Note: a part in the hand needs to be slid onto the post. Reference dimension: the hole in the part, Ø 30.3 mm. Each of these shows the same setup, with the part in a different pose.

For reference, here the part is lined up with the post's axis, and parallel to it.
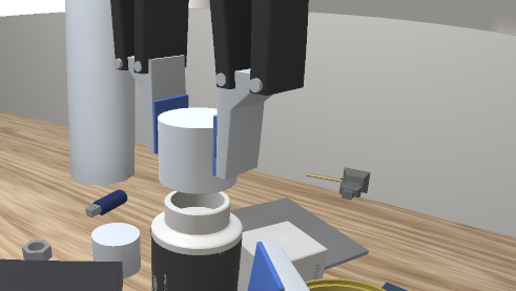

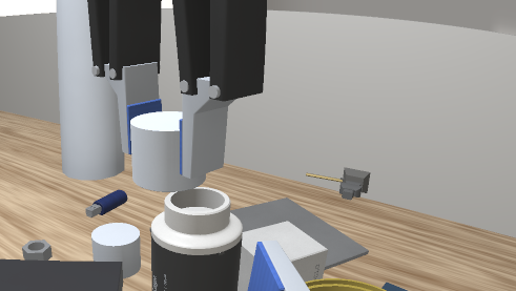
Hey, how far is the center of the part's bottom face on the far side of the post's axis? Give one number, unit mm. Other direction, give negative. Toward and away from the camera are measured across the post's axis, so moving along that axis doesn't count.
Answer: 12.7
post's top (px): (197, 199)
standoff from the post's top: 5.0 mm

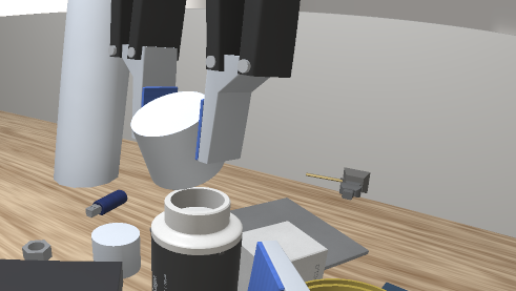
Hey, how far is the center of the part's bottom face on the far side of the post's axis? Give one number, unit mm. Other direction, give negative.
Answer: 4.7
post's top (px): (197, 199)
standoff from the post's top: 14.3 mm
